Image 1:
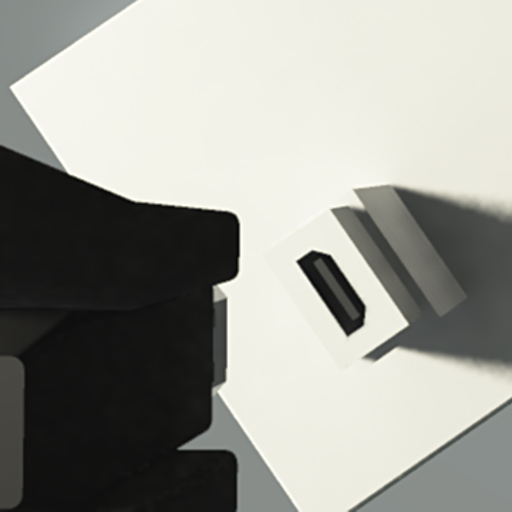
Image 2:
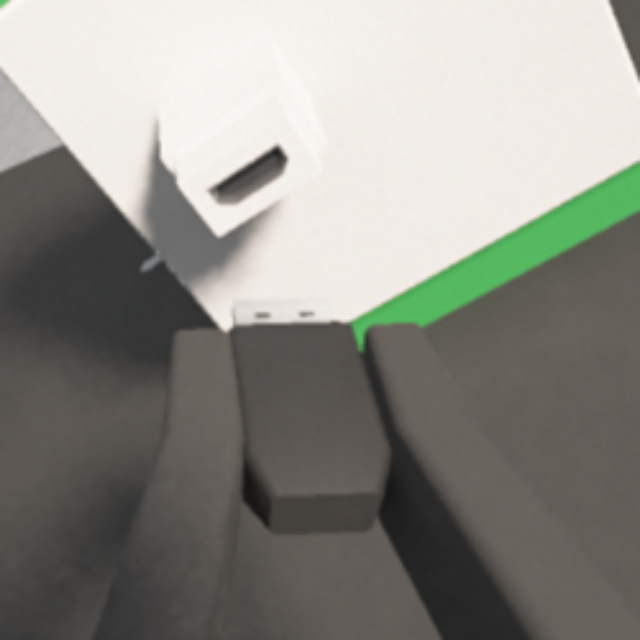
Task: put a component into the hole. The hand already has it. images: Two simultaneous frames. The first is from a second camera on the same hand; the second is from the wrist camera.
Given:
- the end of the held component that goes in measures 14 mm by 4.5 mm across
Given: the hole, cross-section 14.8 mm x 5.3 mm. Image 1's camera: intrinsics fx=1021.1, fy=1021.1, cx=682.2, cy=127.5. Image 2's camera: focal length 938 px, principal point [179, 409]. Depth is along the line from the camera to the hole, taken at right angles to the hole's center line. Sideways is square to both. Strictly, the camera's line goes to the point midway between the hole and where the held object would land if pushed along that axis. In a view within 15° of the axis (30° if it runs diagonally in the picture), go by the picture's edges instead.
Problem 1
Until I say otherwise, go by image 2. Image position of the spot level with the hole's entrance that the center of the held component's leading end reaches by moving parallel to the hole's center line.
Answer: [251, 173]

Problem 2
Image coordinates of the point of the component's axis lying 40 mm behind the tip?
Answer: [323, 514]

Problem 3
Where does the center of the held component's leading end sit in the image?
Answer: [280, 310]

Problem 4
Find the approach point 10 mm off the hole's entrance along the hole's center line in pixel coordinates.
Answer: [256, 206]

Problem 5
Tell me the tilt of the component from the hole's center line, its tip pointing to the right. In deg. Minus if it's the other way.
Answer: 0

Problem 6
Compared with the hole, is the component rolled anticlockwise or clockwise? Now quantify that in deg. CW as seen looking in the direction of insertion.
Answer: Clockwise, 35°

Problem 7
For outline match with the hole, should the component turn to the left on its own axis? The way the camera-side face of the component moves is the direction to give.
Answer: Yes

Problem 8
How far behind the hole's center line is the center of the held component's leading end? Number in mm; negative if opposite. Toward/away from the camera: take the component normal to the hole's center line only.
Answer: -0.9

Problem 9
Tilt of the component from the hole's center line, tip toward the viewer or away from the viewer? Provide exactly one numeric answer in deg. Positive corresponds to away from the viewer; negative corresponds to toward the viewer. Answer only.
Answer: 0

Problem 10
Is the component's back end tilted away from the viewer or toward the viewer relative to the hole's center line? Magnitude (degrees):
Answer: 0°

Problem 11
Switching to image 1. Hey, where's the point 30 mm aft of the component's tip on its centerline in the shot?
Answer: [57, 401]

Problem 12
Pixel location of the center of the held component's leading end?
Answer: [209, 338]

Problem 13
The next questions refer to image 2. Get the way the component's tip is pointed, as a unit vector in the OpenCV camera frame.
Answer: [-0.04, -0.66, 0.75]

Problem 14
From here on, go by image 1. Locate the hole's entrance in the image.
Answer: [335, 289]

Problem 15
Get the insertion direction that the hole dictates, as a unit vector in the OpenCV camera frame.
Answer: [-0.01, 0.02, 1.00]

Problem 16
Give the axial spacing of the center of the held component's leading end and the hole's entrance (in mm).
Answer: 42.5 mm

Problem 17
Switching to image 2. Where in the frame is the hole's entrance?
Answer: [250, 178]

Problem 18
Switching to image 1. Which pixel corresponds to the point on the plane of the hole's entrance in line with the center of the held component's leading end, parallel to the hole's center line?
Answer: [328, 289]

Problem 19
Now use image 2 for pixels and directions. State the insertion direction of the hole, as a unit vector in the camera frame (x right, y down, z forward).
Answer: [-0.04, -0.66, 0.75]

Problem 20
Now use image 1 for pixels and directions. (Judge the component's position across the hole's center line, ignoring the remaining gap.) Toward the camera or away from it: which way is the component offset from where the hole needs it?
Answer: Away

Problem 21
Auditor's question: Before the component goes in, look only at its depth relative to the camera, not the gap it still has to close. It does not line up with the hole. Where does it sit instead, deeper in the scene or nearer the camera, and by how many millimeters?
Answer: Deeper in the scene, 0.9 mm

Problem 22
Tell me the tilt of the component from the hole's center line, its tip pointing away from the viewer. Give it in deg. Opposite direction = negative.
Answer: 0
